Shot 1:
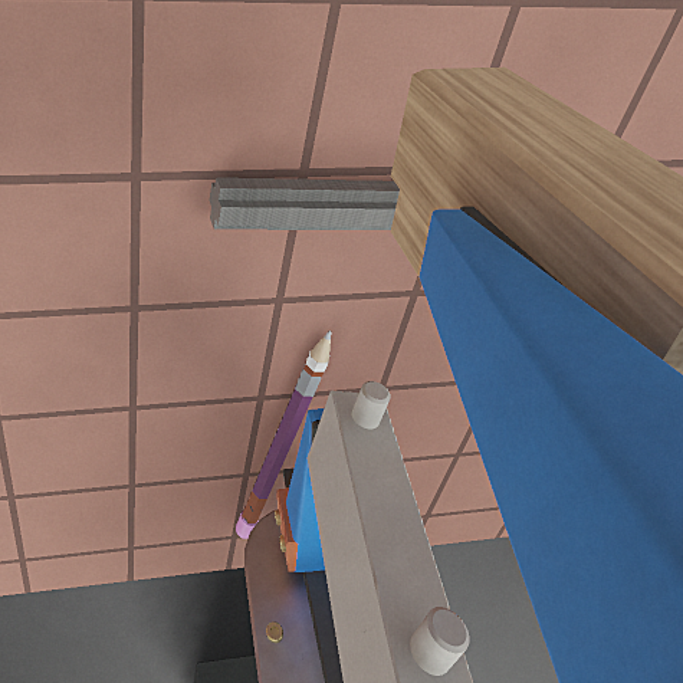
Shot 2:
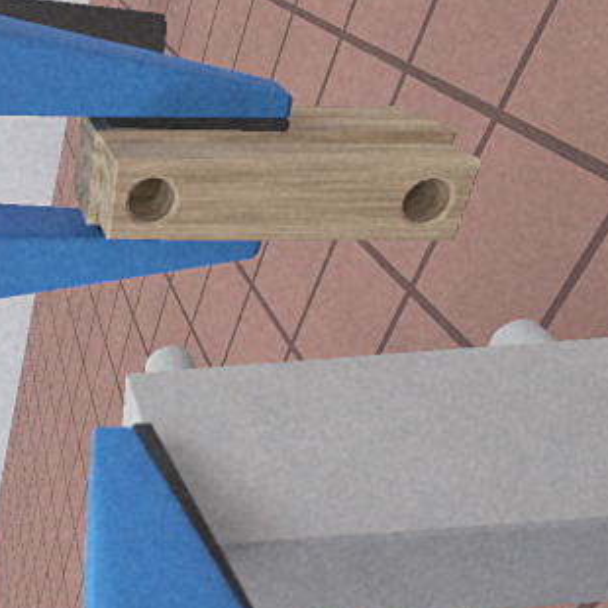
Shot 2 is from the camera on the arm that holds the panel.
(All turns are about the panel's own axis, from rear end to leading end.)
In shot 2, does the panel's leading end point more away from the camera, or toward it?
Away
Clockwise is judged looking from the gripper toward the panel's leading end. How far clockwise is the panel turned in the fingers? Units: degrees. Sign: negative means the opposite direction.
-4
